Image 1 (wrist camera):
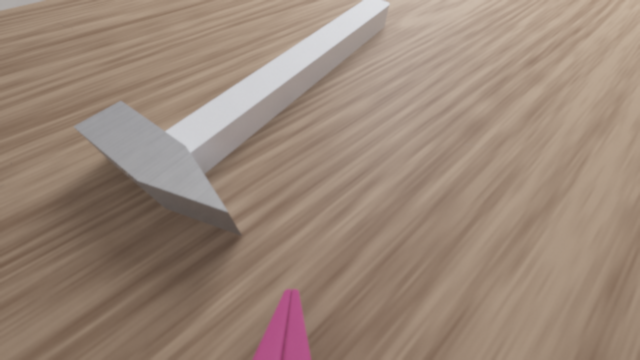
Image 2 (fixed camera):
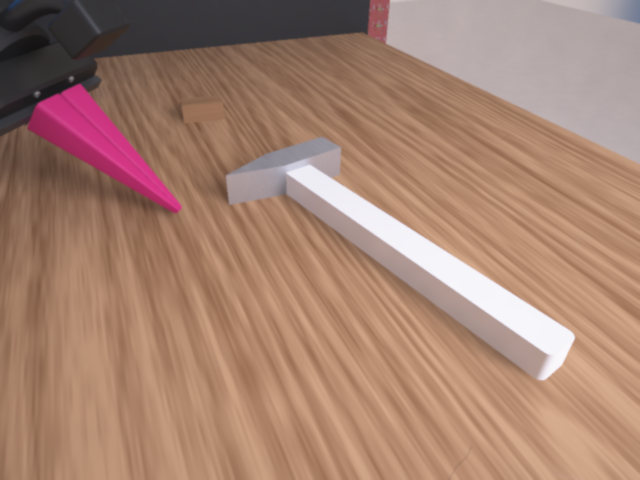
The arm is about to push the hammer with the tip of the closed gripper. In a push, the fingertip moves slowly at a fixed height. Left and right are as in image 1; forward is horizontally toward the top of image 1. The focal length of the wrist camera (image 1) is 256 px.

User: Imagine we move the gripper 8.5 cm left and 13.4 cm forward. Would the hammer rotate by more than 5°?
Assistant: Yes.
